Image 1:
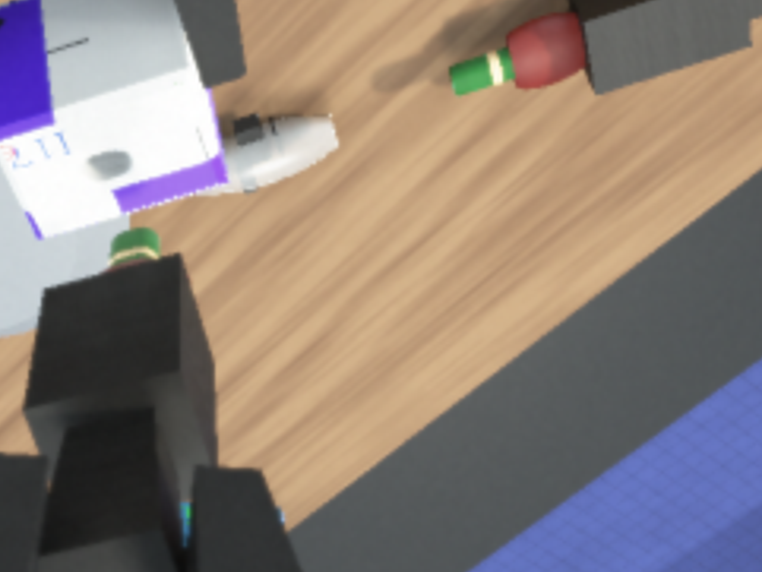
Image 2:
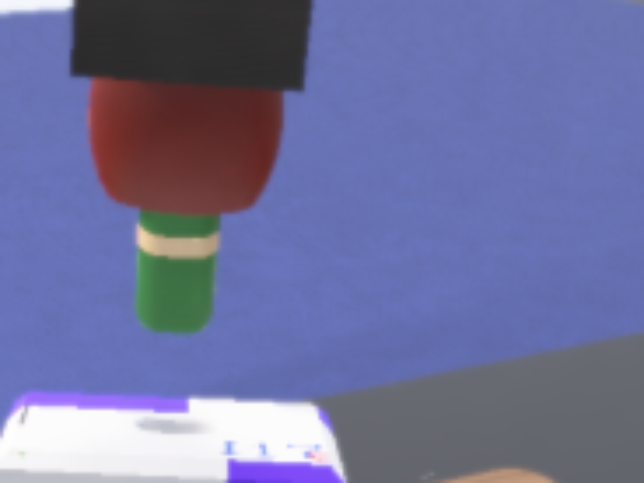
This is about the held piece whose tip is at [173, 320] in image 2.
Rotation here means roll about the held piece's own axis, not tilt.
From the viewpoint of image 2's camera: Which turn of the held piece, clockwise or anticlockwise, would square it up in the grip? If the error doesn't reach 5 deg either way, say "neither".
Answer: Clockwise

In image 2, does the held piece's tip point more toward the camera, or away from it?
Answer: Away

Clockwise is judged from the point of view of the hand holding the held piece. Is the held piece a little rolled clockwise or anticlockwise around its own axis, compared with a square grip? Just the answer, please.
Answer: Anticlockwise

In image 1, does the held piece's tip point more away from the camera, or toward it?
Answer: Away

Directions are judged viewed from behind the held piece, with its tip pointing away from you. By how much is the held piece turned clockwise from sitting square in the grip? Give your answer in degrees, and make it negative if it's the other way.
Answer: -20
